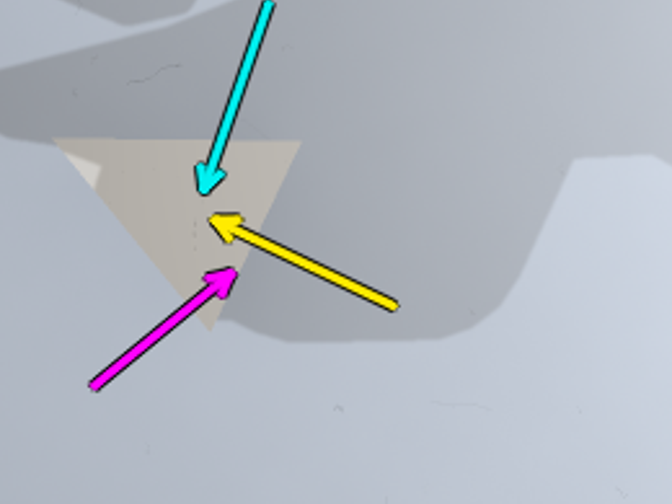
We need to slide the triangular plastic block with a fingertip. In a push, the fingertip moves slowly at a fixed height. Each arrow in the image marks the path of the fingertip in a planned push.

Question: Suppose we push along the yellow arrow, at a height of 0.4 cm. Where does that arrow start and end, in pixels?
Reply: From (393, 306) to (215, 220)

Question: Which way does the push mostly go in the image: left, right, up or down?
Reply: left

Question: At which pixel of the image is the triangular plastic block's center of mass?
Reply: (186, 206)

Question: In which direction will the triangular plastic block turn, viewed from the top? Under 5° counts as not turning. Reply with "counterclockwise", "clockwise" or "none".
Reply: none
